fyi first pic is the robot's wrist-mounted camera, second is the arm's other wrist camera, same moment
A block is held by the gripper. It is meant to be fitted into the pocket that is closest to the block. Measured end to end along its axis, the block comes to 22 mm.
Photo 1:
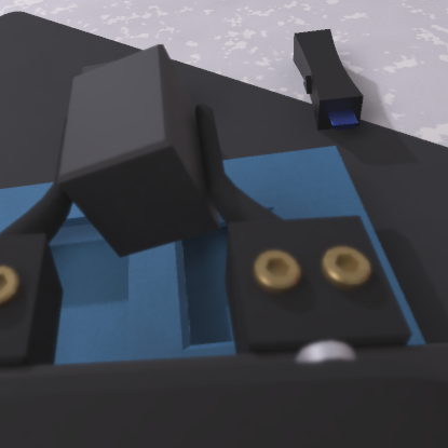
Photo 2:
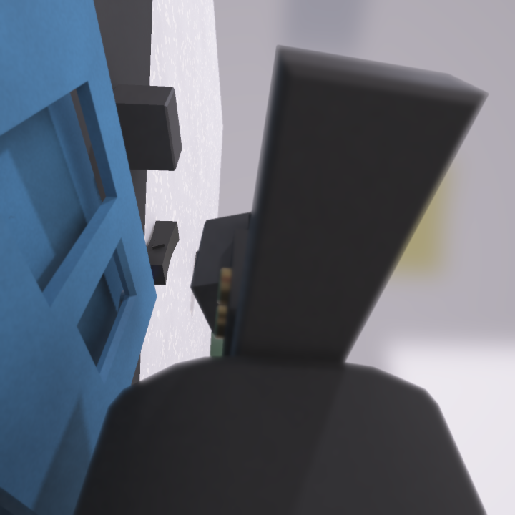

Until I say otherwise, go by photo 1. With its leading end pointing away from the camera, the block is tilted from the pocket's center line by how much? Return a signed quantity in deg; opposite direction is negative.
1

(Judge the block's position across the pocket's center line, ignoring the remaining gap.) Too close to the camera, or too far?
Too far.

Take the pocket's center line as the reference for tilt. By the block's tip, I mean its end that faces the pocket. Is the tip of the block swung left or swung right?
It's swung right.

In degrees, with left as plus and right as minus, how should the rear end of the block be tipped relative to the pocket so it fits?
-15°

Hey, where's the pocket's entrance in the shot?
(233, 271)

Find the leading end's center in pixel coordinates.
(166, 187)

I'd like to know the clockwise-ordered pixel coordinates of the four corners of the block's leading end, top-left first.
(126, 155), (200, 130), (216, 228), (125, 255)

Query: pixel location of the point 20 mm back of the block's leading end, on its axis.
(119, 114)

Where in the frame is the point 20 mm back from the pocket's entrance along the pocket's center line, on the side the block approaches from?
(227, 212)

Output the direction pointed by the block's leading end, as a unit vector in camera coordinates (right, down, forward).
[0.40, 0.68, 0.61]

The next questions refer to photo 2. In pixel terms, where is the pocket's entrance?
(113, 307)

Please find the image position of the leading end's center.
(208, 275)

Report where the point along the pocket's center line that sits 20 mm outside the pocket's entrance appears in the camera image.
(185, 308)

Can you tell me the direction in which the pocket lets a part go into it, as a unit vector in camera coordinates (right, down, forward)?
[-1.00, -0.02, -0.05]

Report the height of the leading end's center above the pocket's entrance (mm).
27 mm

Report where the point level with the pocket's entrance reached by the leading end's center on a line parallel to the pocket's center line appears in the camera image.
(105, 273)

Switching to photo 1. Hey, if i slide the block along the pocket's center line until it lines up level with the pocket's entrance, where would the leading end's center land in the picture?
(182, 269)

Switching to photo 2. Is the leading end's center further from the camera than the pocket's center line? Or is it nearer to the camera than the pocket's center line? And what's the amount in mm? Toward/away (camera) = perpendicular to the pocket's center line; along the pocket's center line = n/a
Nearer, 7 mm

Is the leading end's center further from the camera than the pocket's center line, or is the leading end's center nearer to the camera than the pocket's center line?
Nearer
